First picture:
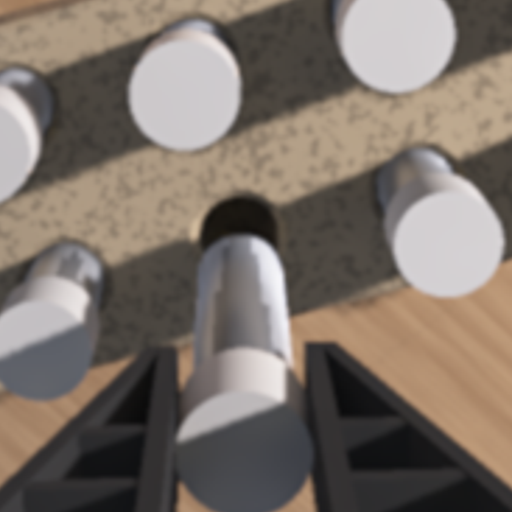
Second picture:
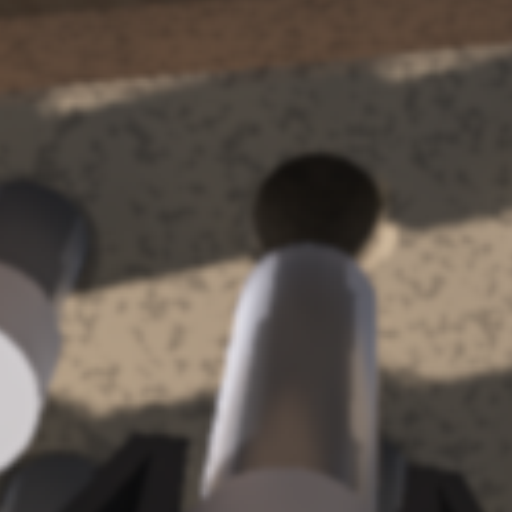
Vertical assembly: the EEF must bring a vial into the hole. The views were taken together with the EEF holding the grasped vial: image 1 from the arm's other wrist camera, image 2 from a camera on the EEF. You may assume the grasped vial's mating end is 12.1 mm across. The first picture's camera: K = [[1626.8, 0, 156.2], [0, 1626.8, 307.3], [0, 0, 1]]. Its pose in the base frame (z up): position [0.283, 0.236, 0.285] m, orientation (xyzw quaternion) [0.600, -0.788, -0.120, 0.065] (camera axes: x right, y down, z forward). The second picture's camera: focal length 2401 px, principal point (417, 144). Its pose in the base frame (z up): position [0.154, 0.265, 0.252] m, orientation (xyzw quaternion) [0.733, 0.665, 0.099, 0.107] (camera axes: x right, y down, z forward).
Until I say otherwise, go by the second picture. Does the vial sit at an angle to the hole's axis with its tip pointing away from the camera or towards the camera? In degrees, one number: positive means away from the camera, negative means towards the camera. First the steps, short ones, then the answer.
If it were straight, the vial would be seen about 21° from end-on
It's seen about 19° from end-on
Its back end leans 21 - 19 = 2° towards the camera, so its tip points away from the camera
So: 2
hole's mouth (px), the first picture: (239, 237)
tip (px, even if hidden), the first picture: (240, 274)
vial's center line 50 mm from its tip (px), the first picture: (242, 397)
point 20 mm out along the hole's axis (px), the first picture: (240, 267)
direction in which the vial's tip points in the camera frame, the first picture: [0.04, -0.30, 0.95]
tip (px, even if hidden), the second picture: (308, 307)
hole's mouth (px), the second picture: (318, 219)
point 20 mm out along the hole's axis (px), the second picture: (310, 291)
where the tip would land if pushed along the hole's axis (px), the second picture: (318, 220)
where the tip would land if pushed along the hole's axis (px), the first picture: (238, 237)
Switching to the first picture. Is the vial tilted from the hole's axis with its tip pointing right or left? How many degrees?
0°
